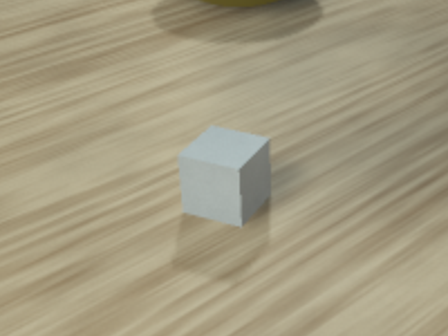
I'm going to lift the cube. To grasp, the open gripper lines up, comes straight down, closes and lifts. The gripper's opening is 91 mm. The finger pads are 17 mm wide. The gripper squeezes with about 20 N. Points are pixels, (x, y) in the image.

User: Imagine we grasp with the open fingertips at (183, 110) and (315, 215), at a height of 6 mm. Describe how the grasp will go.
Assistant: It slips out as the fingers close.
